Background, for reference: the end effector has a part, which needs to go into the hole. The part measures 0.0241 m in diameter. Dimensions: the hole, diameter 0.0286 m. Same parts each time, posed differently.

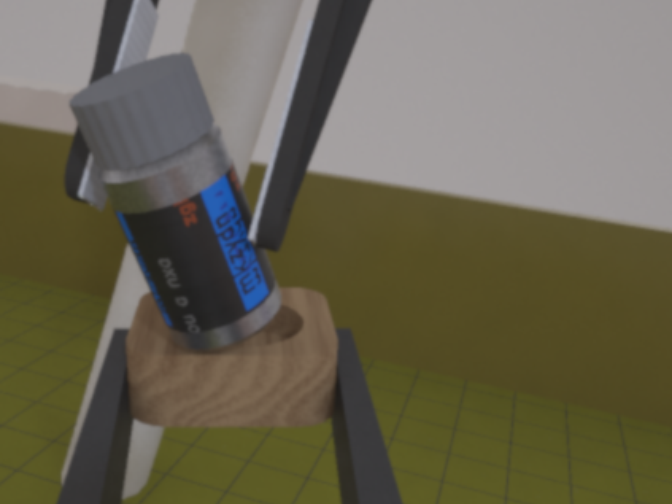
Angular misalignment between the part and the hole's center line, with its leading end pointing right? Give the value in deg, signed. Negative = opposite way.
19.0
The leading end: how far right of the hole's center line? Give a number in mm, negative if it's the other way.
-2.1
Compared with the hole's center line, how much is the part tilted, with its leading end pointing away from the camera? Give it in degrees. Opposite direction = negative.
8.7
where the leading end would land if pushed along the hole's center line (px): x=228, y=339

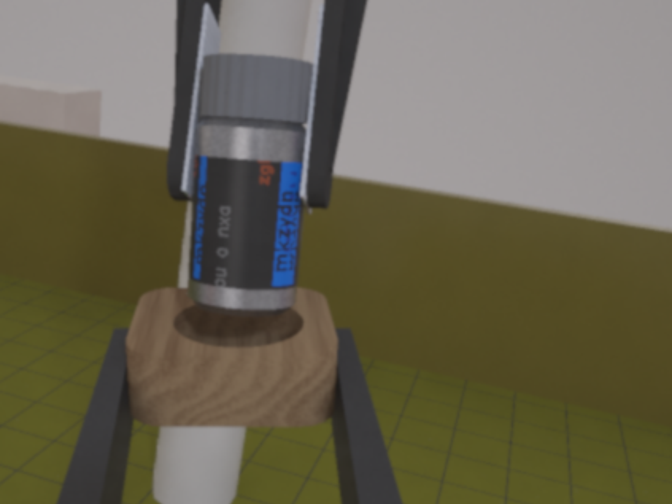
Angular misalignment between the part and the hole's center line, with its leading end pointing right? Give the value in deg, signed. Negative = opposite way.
-4.1
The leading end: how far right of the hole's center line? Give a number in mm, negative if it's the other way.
0.5
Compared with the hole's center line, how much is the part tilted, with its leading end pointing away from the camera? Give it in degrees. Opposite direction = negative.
-9.6
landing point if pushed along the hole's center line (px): x=240, y=316

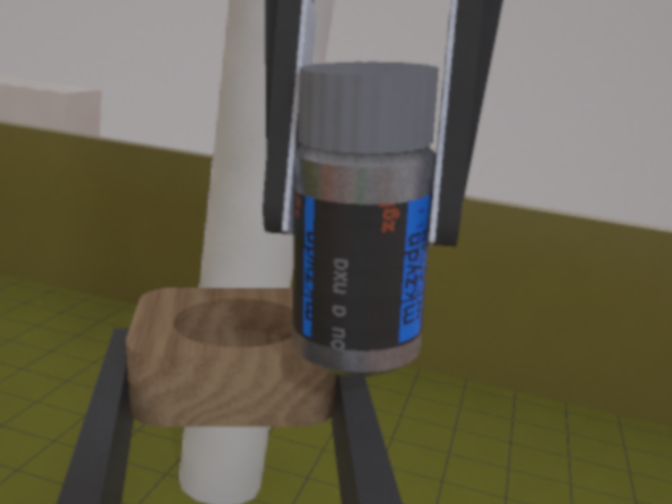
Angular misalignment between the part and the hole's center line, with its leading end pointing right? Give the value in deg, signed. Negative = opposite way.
0.6
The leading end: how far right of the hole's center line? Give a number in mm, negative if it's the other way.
23.9
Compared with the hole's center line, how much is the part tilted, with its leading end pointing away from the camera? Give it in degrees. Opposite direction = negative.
1.1
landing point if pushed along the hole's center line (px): x=354, y=366

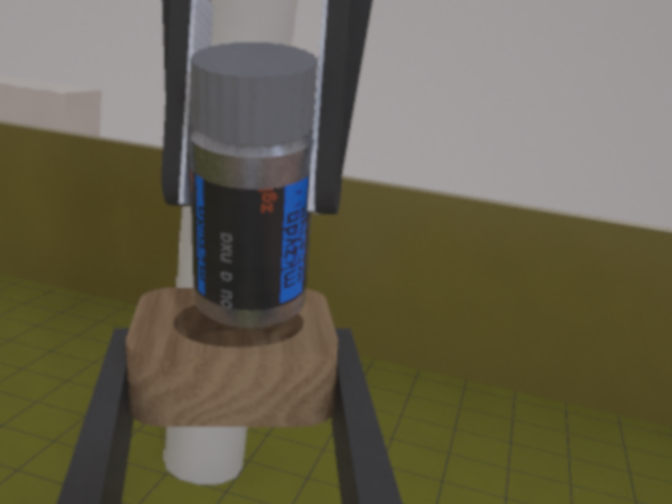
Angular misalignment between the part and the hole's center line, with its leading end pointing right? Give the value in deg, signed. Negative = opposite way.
-0.7
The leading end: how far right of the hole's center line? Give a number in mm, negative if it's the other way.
2.4
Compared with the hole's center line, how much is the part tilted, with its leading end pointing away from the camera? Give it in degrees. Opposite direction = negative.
11.8
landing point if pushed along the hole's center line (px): x=249, y=323

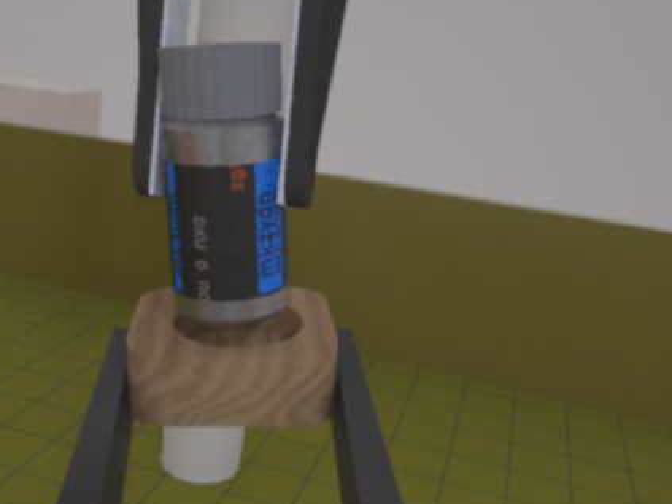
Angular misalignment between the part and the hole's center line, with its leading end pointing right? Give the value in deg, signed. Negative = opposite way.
2.3
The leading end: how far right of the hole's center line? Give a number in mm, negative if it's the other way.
-1.4
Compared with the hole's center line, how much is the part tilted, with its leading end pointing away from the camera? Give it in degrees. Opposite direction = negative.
-0.4
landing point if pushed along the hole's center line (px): x=232, y=332

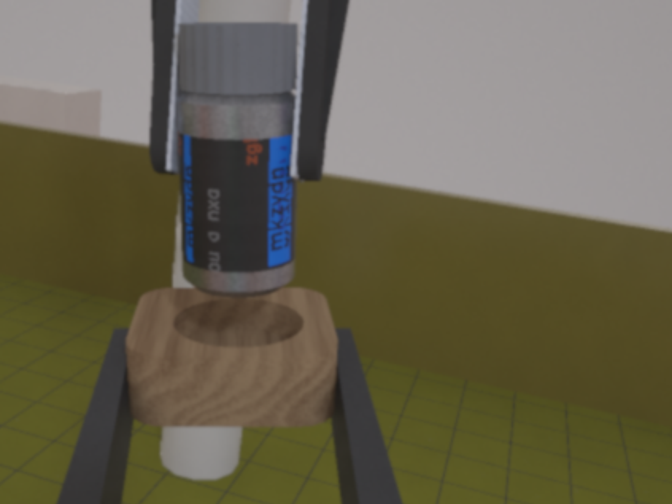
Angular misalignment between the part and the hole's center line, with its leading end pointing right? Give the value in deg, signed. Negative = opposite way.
0.0
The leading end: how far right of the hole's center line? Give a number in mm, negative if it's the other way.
0.0
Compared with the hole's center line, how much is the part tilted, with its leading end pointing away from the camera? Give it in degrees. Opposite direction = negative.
0.0
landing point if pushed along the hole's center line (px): x=238, y=321

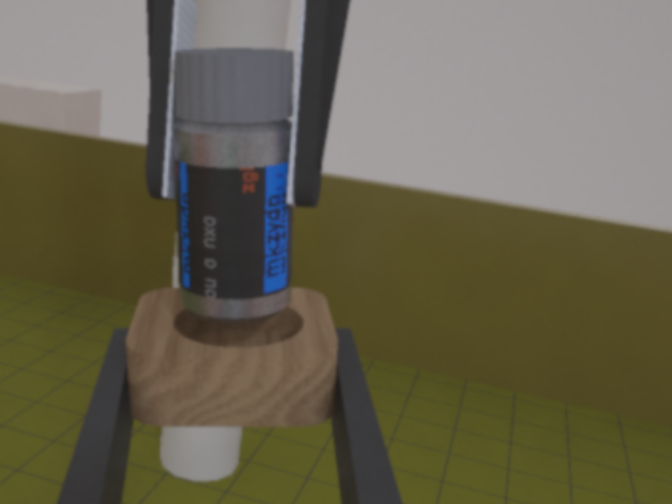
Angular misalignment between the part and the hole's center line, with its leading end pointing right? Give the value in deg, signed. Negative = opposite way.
0.0
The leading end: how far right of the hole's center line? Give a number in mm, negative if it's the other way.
-0.7
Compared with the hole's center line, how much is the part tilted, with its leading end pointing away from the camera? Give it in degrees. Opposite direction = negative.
0.0
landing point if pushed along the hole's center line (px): x=235, y=324

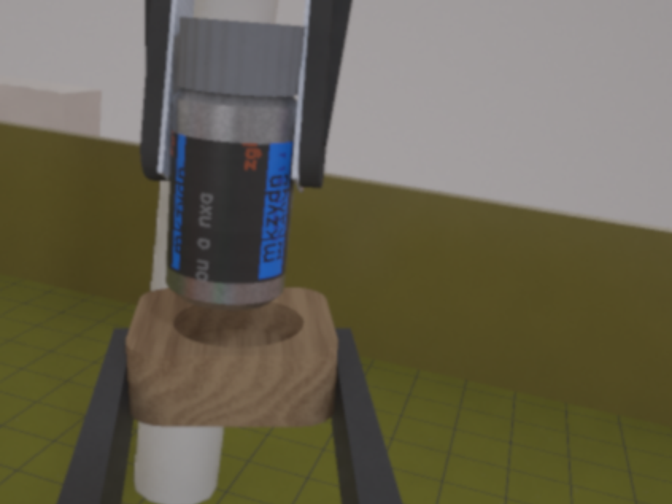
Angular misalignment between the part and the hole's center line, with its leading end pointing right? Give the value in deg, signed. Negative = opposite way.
-4.2
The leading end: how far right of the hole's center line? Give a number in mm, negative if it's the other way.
-3.0
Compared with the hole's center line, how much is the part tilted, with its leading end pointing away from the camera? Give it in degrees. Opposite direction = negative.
-1.2
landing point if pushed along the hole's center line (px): x=224, y=337
